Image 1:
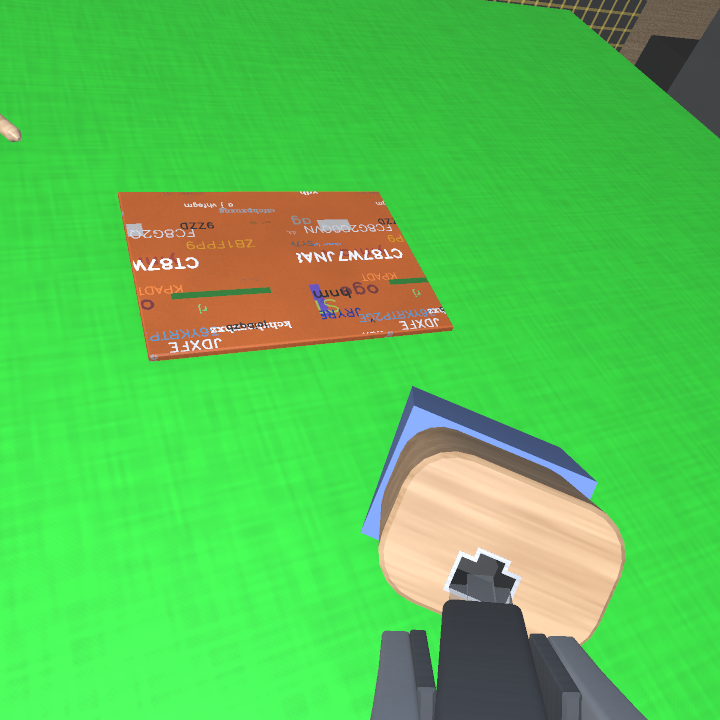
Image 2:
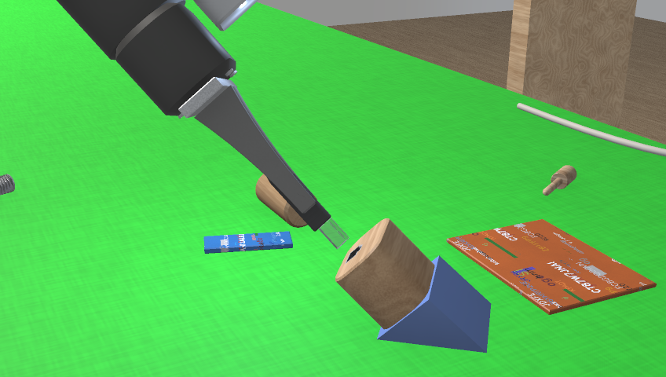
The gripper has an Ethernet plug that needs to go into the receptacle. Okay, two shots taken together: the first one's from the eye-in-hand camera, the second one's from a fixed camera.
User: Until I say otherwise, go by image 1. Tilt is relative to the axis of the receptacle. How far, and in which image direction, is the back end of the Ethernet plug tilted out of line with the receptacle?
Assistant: 5.1° to the left
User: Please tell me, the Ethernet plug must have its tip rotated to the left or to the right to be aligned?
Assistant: To the left.
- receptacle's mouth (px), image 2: [353, 254]
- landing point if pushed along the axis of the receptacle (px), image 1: [474, 586]
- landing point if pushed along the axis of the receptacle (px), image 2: [351, 254]
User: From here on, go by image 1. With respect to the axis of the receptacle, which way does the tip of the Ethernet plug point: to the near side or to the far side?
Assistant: far side
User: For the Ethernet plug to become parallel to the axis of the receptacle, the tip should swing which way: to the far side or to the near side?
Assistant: near side
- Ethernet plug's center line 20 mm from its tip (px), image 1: [482, 647]
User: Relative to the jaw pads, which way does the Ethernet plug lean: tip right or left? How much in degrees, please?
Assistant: right, 7.2°
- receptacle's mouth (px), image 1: [482, 583]
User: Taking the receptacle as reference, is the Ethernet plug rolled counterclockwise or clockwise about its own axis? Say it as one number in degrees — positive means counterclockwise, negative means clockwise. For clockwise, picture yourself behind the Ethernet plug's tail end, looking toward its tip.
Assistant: 21.4
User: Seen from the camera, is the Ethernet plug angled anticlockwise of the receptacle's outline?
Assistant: Yes
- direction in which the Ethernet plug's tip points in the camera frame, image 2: [0.67, 0.74, 0.01]
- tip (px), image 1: [479, 602]
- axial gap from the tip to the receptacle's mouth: 7.8 mm
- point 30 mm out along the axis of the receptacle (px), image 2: [314, 215]
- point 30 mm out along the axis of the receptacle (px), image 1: [508, 654]
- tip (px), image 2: [341, 244]
